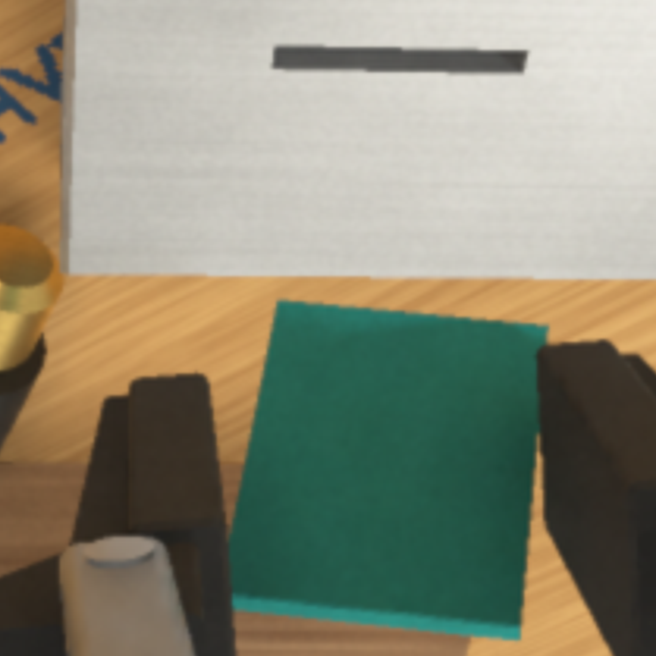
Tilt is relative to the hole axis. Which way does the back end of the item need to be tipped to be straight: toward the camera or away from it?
The back end needs to be tipped away from the camera.
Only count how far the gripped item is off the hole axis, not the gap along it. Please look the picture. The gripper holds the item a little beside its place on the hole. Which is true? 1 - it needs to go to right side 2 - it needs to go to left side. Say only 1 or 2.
1
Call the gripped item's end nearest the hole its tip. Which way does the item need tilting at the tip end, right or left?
Left
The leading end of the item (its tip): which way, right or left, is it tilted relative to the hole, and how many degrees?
Right, 11.9°
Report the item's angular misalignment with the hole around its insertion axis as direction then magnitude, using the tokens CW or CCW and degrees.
CCW 5.9
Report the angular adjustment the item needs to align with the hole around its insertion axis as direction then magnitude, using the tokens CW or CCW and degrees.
CW 5.9
